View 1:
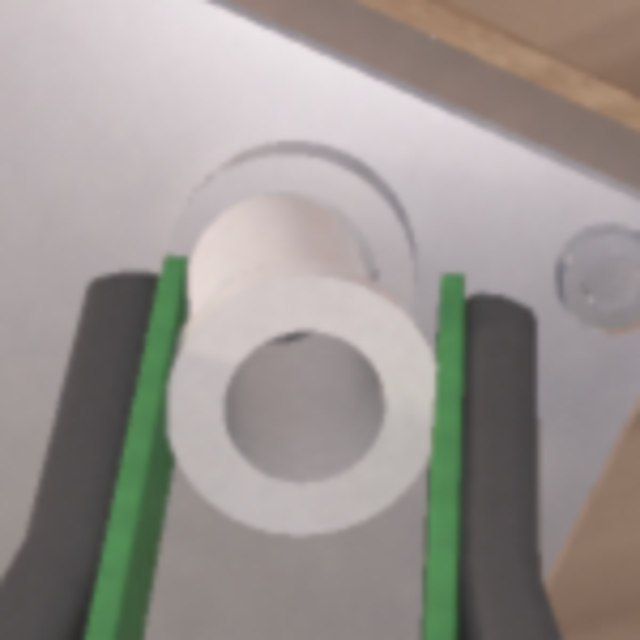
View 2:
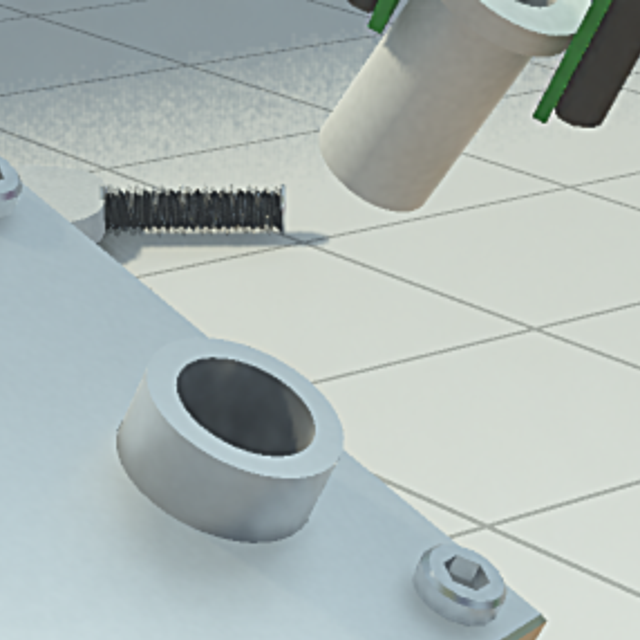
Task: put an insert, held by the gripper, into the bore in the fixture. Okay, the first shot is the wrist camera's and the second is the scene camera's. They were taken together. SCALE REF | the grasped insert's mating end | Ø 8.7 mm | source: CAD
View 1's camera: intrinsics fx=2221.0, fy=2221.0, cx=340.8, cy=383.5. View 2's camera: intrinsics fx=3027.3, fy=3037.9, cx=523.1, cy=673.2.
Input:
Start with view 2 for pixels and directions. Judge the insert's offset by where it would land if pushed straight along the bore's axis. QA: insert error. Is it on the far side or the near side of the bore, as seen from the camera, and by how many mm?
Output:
Far side, 3.9 mm

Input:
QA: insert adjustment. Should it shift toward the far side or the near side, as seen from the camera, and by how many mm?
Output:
Near side, 3.9 mm

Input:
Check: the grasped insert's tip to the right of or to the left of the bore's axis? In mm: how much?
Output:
right, 0.6 mm

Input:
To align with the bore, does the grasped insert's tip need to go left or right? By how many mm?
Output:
left, 0.6 mm

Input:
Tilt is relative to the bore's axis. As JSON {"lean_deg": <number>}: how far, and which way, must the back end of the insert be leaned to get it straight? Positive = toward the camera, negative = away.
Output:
{"lean_deg": -6}

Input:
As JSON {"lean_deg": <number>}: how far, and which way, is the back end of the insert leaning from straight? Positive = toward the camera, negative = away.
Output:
{"lean_deg": 6}

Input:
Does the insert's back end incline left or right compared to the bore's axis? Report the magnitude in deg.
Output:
right, 8 deg

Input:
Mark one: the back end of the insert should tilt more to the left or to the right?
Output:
left
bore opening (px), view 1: [288, 280]
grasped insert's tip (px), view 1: [276, 279]
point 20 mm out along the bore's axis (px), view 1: [262, 356]
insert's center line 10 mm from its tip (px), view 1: [290, 343]
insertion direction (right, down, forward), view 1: [0.04, -0.24, 0.97]
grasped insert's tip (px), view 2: [374, 163]
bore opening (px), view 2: [246, 406]
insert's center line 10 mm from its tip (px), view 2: [447, 60]
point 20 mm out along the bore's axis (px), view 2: [355, 181]
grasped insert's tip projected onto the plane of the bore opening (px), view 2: [267, 383]
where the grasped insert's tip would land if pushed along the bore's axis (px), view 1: [299, 215]

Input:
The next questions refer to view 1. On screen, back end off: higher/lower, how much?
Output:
Lower, 6°

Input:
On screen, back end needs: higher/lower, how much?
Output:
Higher, 6°
